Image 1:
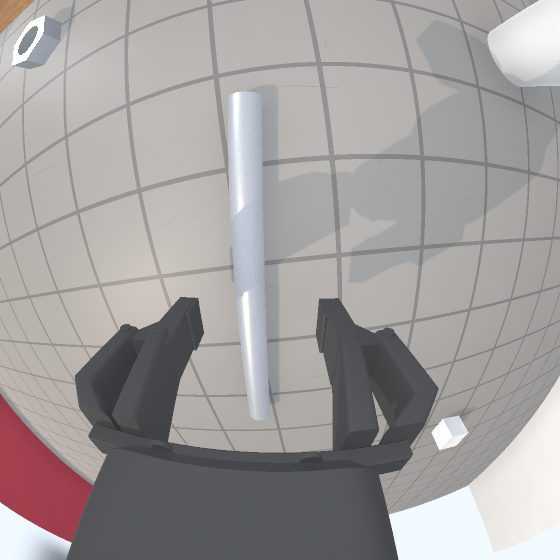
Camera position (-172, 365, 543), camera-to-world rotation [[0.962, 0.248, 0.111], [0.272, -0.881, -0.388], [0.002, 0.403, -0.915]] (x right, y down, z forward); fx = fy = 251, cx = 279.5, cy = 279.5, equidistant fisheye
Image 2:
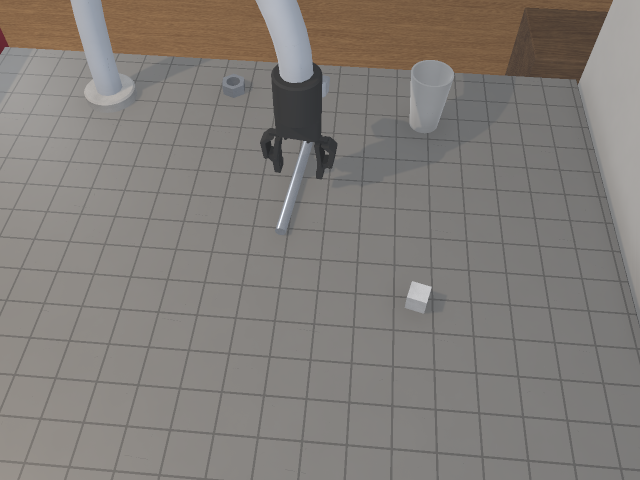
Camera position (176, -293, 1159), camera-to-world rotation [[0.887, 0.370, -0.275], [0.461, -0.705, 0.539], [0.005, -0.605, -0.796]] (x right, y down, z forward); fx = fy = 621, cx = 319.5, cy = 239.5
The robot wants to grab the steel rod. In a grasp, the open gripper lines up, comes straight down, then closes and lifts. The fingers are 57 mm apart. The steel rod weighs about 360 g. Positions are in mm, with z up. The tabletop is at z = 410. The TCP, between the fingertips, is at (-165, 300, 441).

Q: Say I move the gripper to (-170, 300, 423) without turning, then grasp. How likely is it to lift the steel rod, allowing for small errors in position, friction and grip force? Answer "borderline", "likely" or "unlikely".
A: unlikely

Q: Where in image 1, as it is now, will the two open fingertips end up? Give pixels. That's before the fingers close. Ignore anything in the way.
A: (200, 295) and (303, 296)

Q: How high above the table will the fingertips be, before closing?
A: 13 mm

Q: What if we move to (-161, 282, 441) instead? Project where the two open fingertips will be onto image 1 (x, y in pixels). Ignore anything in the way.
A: (204, 343) and (312, 345)

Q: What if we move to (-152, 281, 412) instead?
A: (228, 321) and (319, 321)

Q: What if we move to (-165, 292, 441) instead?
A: (199, 328) and (312, 329)

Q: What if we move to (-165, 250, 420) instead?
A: (201, 358) and (287, 361)

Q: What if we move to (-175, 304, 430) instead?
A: (189, 293) and (298, 293)

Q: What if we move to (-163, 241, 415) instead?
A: (204, 363) and (285, 365)
